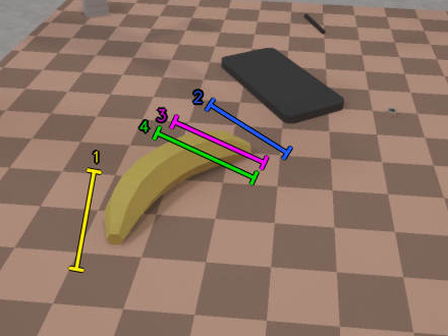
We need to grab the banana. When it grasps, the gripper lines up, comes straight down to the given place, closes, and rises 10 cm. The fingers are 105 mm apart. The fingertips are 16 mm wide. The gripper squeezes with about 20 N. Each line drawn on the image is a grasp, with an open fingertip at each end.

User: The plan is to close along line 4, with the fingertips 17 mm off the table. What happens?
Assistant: It slips out of the fingers as they lift.
